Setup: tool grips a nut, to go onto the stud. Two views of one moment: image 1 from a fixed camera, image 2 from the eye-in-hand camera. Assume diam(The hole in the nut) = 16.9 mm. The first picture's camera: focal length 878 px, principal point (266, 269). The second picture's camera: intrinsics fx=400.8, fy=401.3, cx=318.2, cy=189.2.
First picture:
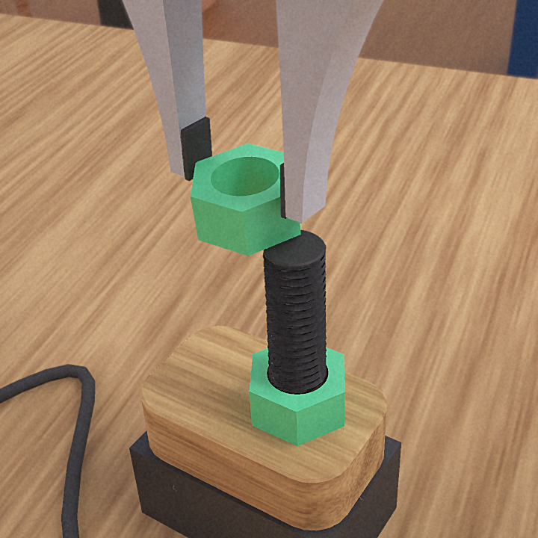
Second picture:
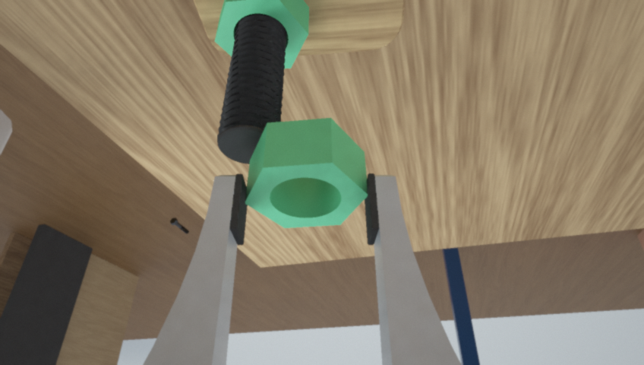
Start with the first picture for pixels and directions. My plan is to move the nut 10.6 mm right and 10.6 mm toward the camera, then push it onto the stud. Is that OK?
Not yet. Swing the nut's rear end 3.0° right and 3.0° away from the camera, pivoting on its leading end. Then make that move, and slide it straight on.
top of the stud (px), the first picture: (294, 246)
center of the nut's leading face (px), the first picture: (250, 220)
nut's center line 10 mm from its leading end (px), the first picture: (246, 187)
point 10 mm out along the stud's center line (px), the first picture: (293, 212)
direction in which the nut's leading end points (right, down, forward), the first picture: [0.09, 0.76, 0.64]
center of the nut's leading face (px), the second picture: (306, 155)
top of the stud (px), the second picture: (247, 147)
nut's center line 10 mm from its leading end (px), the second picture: (305, 186)
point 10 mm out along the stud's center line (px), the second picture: (243, 181)
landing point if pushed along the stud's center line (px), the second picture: (306, 151)
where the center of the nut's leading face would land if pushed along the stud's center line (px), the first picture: (250, 223)
